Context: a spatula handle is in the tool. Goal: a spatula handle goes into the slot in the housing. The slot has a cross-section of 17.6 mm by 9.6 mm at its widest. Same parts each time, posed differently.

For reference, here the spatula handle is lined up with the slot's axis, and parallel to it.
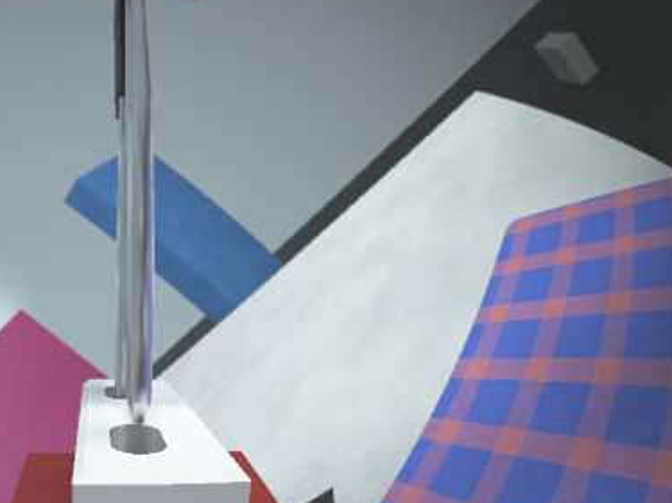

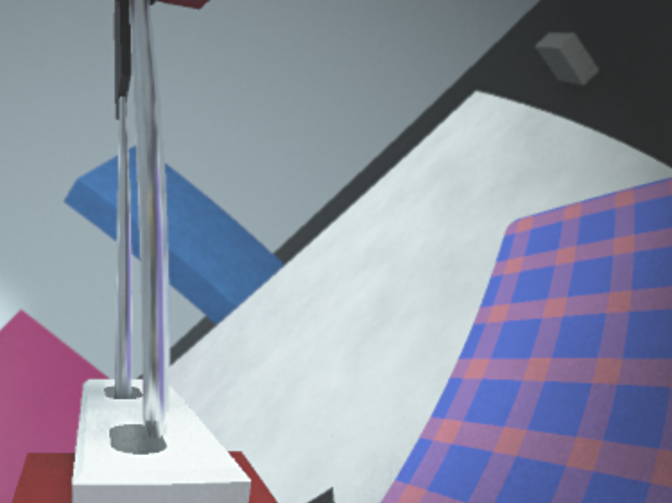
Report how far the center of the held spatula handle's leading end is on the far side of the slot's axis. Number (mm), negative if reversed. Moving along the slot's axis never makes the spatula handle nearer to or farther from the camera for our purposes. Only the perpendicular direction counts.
+2.8
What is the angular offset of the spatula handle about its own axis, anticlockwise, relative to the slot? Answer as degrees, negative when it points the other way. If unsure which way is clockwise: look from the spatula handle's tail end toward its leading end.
-15
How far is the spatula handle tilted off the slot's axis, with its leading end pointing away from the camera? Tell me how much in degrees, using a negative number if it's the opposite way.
+2
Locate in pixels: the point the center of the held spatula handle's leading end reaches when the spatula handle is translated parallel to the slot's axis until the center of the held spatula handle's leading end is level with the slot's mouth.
(156, 433)

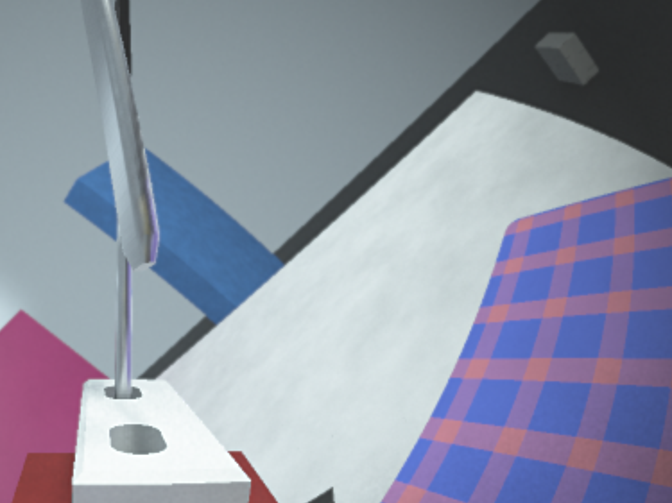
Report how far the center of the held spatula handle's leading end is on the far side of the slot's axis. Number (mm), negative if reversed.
-2.1
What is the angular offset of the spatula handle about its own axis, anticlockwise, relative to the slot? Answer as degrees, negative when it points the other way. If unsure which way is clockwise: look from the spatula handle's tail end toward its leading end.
+11
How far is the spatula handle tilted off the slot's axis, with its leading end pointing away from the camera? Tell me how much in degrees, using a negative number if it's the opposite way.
-6
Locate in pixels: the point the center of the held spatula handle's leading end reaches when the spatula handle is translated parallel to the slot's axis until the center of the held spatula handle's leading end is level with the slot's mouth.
(140, 441)

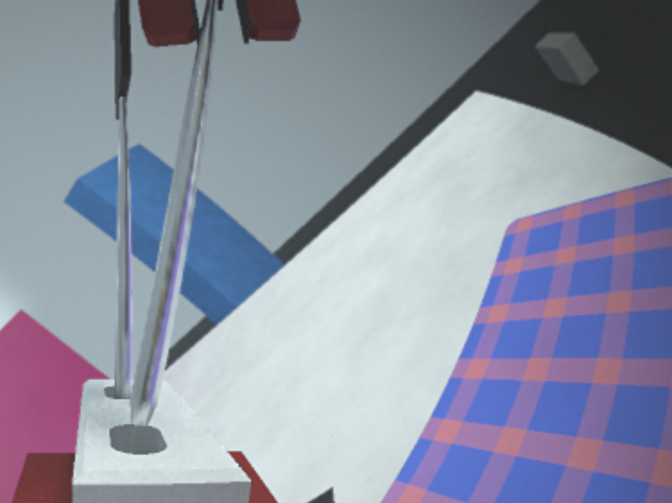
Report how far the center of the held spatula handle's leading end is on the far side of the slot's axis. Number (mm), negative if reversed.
-1.7
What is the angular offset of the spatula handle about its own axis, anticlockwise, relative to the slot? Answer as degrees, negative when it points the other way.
-15
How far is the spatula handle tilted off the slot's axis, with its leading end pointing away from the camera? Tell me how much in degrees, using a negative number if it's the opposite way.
-12
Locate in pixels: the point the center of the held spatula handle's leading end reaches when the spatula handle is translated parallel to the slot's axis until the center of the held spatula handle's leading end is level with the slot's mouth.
(139, 440)

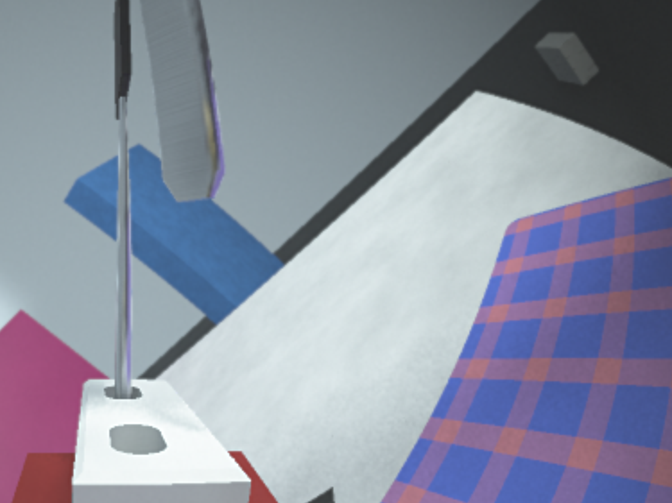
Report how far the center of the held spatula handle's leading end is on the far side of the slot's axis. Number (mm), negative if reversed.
-3.8
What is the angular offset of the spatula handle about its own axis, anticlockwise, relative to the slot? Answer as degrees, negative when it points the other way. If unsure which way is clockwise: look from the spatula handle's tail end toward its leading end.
+39
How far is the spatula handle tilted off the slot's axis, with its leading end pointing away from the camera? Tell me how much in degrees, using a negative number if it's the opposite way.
+6
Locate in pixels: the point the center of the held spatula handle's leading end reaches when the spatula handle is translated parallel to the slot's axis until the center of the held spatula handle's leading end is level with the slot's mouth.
(189, 446)

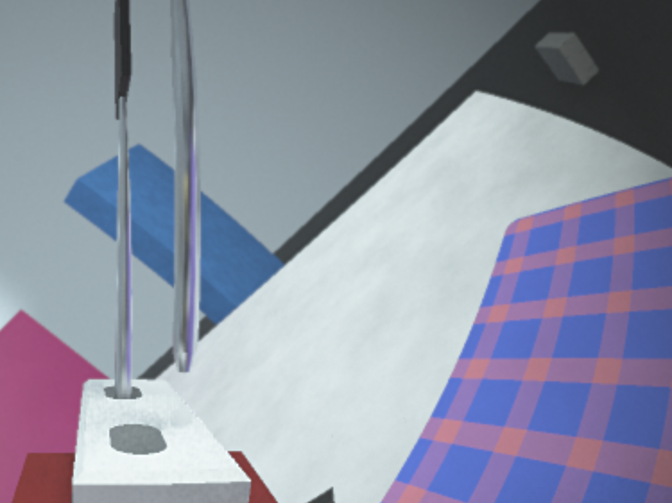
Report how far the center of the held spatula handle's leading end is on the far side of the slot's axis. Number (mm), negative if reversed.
+8.6
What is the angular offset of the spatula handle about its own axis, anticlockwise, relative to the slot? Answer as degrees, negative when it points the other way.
-18
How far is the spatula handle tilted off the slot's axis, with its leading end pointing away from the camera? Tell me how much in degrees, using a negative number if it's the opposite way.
+3
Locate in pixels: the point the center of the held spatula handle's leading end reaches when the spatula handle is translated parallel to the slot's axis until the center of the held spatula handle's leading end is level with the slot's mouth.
(182, 426)

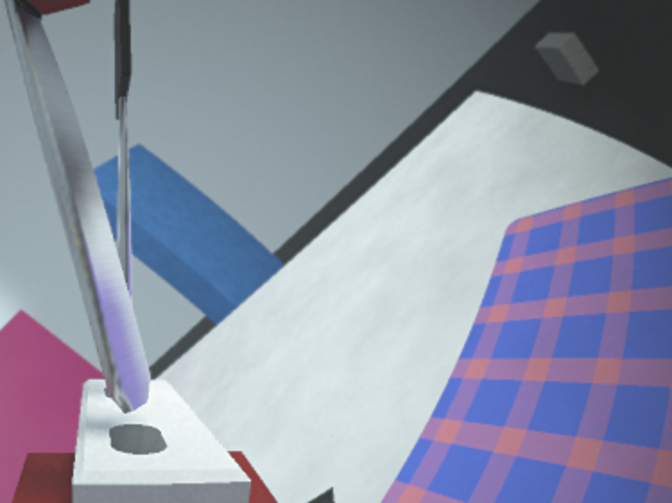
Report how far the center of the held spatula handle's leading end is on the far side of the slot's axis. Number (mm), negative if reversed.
+5.5
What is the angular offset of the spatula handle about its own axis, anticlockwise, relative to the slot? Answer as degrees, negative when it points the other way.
-36
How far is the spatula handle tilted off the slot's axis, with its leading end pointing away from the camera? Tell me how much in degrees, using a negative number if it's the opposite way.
0
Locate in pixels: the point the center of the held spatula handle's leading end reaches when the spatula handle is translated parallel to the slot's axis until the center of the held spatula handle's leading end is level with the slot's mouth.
(135, 428)

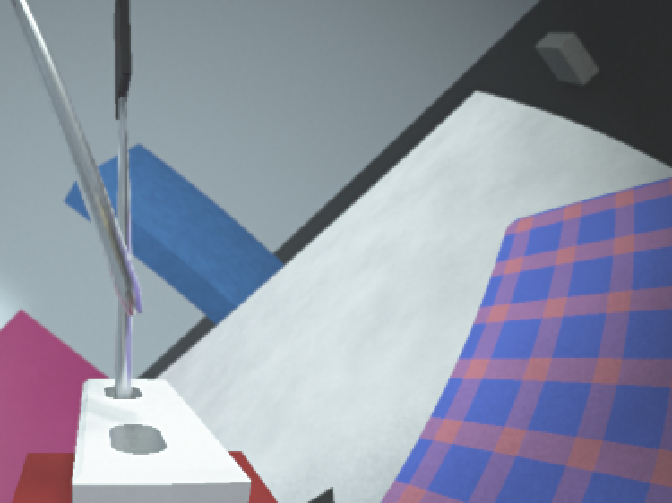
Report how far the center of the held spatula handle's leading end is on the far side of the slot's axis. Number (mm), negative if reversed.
+5.3
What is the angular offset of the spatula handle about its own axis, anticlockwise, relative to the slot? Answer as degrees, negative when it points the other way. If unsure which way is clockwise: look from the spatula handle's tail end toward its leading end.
0
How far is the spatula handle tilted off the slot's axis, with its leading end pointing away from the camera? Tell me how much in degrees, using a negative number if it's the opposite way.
-4
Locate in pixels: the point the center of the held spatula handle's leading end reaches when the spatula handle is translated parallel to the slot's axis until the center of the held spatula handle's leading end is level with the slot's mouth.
(133, 429)
